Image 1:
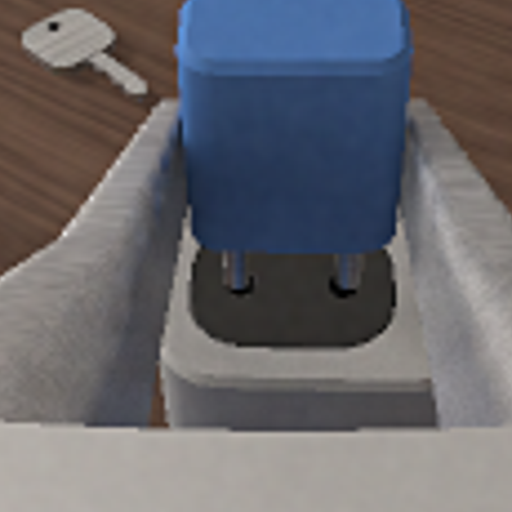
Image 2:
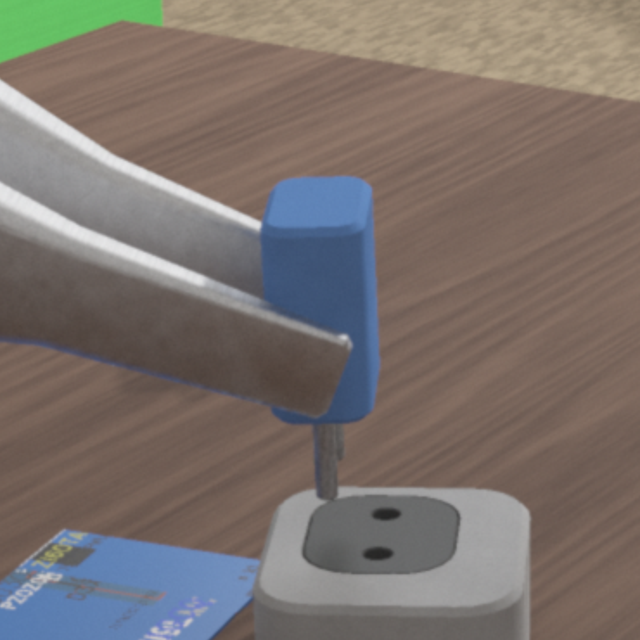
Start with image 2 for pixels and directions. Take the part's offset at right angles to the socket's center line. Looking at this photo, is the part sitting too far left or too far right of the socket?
It's sitting too far left.
